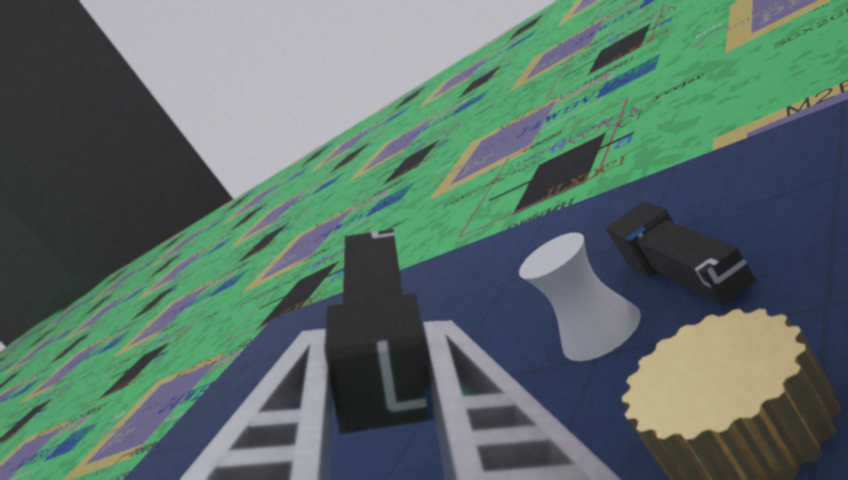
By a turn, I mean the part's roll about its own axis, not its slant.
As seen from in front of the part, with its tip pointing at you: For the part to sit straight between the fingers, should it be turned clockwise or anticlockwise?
Anticlockwise
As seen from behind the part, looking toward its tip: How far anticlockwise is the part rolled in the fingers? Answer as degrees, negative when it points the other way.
+4.8
